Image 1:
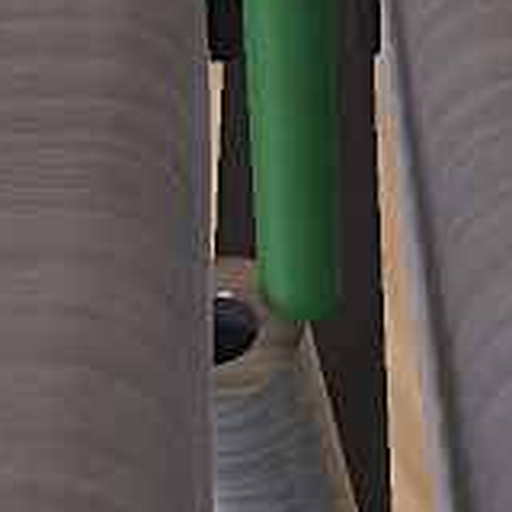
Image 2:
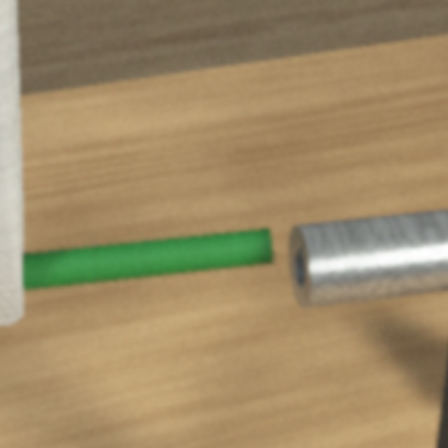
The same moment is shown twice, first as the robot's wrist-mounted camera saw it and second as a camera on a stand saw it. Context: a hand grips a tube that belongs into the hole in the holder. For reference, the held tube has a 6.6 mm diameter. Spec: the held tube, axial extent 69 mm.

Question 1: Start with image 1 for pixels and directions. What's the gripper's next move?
Swing the tube's back end 9° to the left and 4° toward the viewer, pivoting on its tip. Shift the tube 7 mm to the left and 2 mm away from the viewer. Then slide it straight in.
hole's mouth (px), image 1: (215, 327)
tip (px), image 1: (300, 291)
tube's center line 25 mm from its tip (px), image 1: (289, 38)
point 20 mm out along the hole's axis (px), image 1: (164, 153)
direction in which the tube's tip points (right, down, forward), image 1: [0.06, 0.87, 0.48]
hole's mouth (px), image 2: (299, 266)
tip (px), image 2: (271, 245)
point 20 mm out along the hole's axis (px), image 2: (187, 279)
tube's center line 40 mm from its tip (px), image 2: (42, 270)
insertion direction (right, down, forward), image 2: [0.93, -0.09, 0.37]
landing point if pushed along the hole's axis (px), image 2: (288, 243)
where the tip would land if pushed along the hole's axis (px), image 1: (307, 316)
